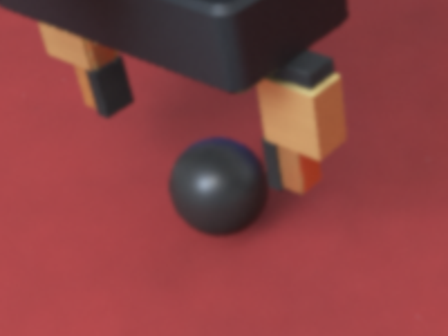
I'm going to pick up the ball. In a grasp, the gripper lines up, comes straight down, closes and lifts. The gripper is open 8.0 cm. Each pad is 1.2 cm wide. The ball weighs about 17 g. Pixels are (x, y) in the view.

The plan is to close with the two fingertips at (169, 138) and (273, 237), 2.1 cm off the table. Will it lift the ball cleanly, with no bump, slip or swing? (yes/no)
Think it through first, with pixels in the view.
Way in: clear.
The fingers overlap it by 1.7 cm from their tips.
Width at the pads: 3.6 cm
Once gripped, the pads press on it about 10° from head-on.
Weight: about 17 g
Center of mass: (219, 187), 0.1 cm horizontally from the middle of where it's gripped
The pads can hold that.
Answer: yes
